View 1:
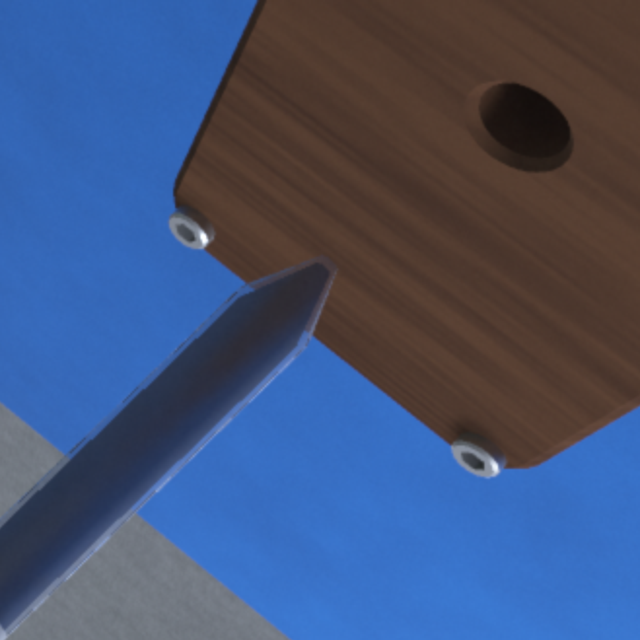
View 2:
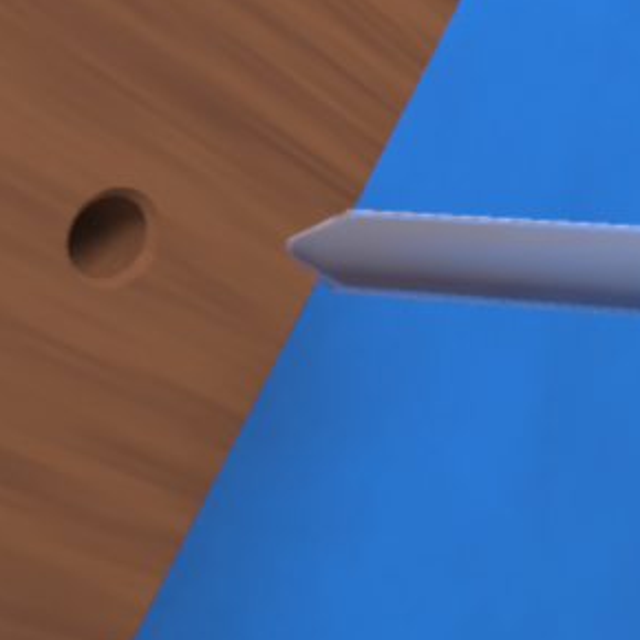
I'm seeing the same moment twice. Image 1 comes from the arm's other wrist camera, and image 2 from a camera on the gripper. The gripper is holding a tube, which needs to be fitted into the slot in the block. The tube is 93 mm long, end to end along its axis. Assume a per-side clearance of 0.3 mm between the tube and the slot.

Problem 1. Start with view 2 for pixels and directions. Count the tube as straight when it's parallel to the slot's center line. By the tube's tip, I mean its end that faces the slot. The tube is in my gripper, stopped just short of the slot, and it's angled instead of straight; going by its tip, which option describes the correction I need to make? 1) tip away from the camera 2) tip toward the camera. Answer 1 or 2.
1
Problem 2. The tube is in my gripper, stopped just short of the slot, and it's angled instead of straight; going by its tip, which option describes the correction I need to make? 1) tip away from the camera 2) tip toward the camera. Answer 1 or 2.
1
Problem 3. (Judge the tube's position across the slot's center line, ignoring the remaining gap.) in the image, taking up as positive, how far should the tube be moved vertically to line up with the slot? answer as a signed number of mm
-1.1 mm
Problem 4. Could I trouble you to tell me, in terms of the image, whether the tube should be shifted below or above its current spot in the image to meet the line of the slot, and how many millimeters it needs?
Below, 1.1 mm
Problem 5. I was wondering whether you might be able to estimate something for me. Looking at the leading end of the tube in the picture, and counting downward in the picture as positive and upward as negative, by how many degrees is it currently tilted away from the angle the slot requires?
+1.9°
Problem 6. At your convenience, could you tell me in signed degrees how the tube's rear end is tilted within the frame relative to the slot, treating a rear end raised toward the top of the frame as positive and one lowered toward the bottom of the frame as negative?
+1.9°
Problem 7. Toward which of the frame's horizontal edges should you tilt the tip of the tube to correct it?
Toward the top edge
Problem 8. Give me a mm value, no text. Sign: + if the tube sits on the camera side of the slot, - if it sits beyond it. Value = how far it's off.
-4.4
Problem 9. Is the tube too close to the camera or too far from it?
Too far
